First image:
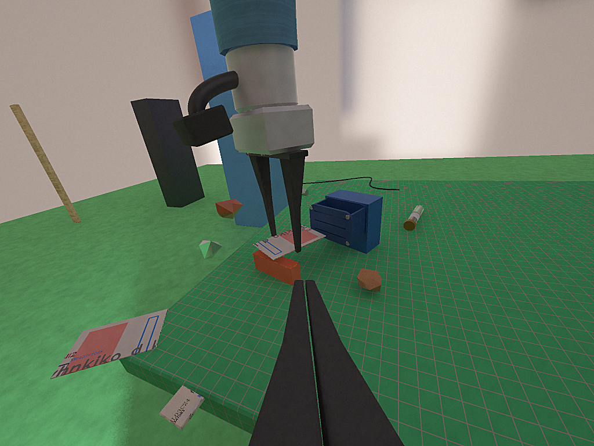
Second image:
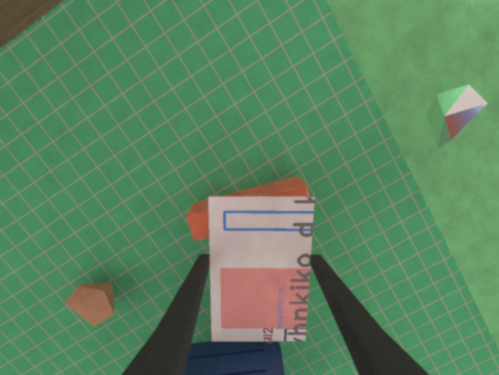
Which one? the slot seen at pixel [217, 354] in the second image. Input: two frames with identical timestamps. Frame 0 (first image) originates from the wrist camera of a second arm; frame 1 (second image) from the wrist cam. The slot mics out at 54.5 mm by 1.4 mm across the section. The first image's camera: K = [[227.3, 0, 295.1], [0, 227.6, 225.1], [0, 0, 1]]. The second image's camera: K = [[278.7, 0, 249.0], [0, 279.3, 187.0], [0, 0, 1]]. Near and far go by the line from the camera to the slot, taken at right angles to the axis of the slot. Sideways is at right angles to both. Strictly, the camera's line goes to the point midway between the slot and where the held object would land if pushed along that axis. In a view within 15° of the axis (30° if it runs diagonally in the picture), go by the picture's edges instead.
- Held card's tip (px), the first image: (313, 230)
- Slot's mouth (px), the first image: (329, 232)
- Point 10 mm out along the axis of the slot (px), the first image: (325, 235)
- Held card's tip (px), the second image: (258, 340)
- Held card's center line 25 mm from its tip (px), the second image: (259, 302)
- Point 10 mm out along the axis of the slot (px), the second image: (214, 340)
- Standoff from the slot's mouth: 6.1 mm
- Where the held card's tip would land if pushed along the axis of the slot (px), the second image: (259, 349)
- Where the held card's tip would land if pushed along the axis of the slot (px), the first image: (316, 228)

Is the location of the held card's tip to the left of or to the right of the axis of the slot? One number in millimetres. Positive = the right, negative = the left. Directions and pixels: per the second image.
24.6

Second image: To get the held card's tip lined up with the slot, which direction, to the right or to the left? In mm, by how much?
24.6 mm left

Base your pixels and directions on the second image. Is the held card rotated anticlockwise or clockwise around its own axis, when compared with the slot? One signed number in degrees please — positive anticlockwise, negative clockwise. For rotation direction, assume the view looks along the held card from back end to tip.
1

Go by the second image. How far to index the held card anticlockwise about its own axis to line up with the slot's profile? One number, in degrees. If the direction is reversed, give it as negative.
-1

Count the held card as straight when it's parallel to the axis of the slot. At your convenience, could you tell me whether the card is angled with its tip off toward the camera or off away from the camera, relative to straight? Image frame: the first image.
Toward

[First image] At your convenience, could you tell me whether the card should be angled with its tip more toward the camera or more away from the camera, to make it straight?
Away

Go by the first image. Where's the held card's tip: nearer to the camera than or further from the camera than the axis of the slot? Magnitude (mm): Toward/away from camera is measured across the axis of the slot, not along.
20.1 mm further
